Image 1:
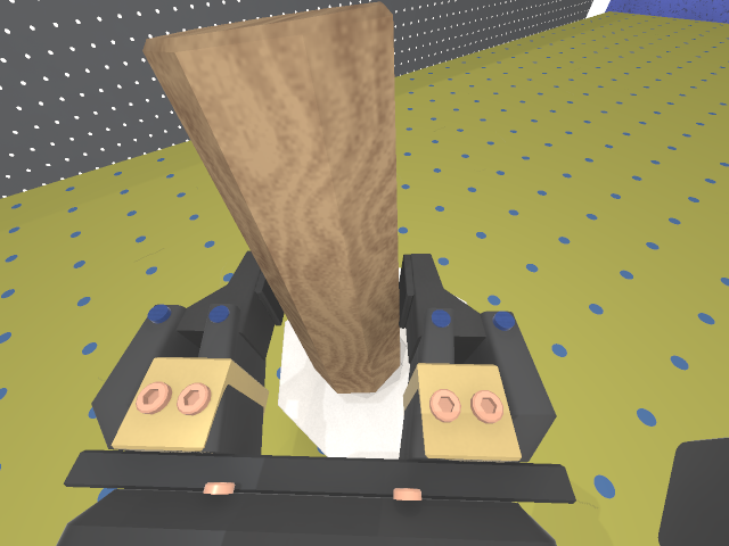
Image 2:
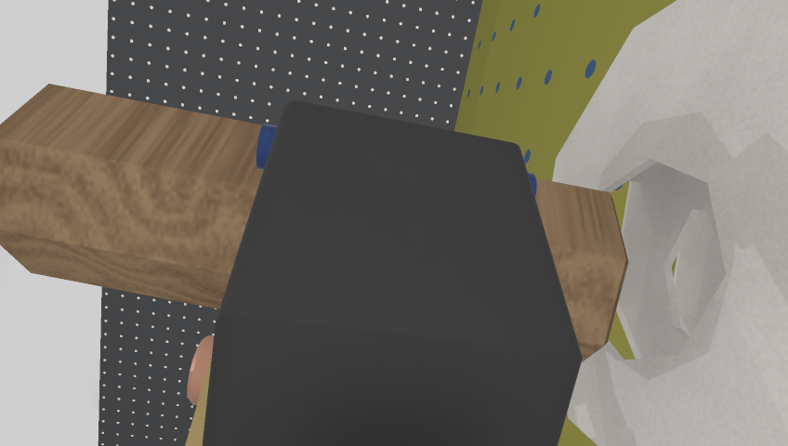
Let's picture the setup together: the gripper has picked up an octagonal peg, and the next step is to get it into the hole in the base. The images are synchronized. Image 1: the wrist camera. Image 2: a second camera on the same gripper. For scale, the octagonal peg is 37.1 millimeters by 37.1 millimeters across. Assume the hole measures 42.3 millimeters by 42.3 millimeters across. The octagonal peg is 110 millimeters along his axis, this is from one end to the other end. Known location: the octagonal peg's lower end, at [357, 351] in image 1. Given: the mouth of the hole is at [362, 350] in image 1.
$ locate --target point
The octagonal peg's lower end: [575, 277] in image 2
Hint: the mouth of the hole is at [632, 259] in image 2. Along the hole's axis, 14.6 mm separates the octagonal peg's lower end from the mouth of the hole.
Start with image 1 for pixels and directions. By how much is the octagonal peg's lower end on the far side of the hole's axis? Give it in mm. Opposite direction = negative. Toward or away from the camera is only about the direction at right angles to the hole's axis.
-6
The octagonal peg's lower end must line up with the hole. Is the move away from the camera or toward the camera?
Away
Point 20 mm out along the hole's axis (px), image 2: [549, 245]
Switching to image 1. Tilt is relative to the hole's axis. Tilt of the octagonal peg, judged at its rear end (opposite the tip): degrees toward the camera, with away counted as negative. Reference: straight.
-6°
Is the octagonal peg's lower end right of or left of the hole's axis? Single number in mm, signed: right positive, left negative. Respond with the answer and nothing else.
-2
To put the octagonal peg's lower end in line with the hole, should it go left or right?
Right
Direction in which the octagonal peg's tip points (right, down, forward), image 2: [0.98, 0.19, 0.00]
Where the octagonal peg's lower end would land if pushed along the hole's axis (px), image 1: [359, 363]
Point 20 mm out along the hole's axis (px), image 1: [360, 333]
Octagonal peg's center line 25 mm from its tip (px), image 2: [460, 255]
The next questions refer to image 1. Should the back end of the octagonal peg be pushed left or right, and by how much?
Right, 3°
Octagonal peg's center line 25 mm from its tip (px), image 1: [349, 320]
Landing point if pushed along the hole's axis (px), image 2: [638, 287]
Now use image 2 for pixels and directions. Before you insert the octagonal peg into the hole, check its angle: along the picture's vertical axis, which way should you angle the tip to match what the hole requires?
Up
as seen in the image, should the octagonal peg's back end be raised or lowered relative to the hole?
it should be lowered.
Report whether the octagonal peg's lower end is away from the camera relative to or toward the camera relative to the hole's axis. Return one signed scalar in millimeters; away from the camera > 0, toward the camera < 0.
-3
